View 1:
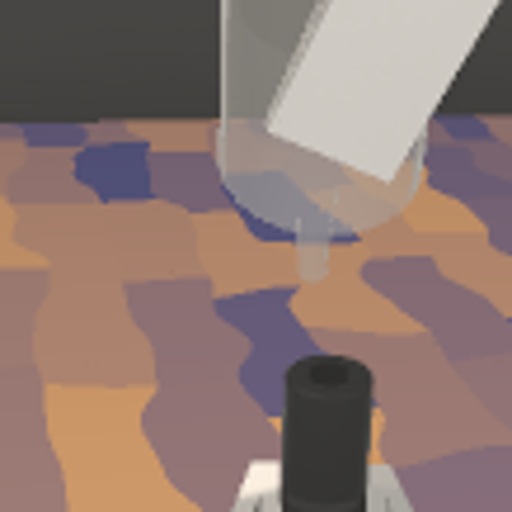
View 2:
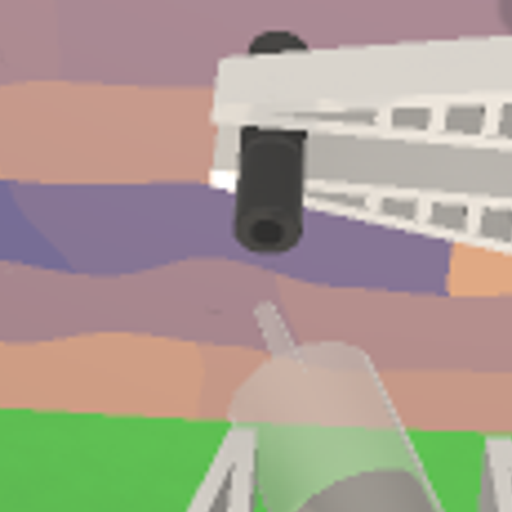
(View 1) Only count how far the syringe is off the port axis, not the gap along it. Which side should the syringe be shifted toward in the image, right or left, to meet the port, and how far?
Right, 2.3 mm

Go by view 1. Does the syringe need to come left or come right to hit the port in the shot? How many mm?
Right, 2.3 mm

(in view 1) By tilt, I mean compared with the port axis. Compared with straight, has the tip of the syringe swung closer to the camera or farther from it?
farther

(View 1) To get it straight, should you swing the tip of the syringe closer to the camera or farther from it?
closer
